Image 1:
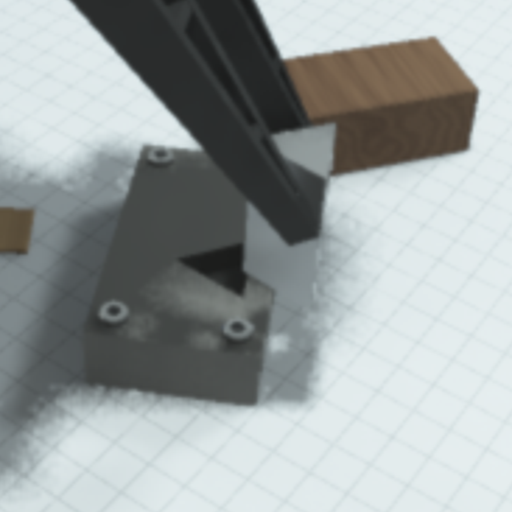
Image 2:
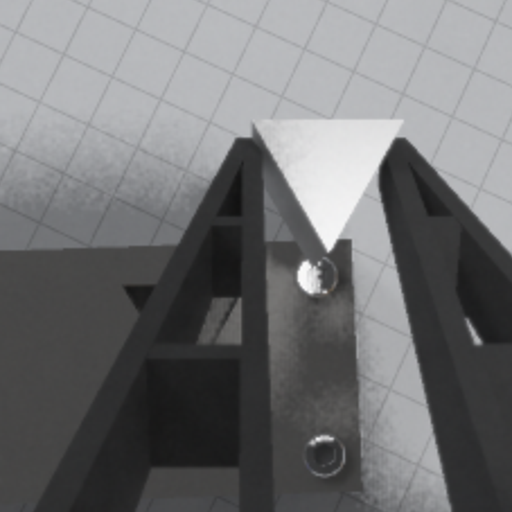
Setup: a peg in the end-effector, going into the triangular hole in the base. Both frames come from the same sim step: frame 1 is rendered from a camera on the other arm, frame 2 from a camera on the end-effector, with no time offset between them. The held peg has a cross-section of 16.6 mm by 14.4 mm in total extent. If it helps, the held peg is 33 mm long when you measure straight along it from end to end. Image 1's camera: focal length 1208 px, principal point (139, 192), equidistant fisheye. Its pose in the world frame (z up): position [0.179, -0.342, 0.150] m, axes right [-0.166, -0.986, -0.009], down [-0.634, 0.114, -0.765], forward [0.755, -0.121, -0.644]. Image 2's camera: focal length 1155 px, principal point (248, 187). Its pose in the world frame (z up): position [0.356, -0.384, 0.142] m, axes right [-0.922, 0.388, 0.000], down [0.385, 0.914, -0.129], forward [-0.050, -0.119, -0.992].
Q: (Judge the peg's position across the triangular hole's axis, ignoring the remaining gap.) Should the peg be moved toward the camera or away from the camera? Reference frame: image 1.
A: away from the camera
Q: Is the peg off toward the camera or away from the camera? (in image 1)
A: toward the camera
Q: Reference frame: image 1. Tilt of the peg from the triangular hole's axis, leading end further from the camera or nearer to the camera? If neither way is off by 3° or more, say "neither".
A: neither
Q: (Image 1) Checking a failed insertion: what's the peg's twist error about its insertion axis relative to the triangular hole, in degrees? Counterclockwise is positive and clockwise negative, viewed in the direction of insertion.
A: -2°
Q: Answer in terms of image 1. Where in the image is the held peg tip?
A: (291, 277)
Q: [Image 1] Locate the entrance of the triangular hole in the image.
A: (224, 265)
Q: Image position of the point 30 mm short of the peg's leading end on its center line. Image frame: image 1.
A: (303, 157)
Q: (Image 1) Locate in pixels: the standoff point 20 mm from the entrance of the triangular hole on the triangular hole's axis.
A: (227, 195)
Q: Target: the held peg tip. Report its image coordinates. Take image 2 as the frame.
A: (311, 198)
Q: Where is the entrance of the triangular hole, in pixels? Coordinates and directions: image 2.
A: (185, 319)
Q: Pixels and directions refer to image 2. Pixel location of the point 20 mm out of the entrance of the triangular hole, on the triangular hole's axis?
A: (177, 317)
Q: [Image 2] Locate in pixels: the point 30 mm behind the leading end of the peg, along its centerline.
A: (326, 166)
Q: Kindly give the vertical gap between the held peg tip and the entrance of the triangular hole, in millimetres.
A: 16.6 mm
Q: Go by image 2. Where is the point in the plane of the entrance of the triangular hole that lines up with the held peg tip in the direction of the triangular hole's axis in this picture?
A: (305, 212)
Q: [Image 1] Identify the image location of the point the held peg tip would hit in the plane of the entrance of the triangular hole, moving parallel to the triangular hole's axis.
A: (285, 335)
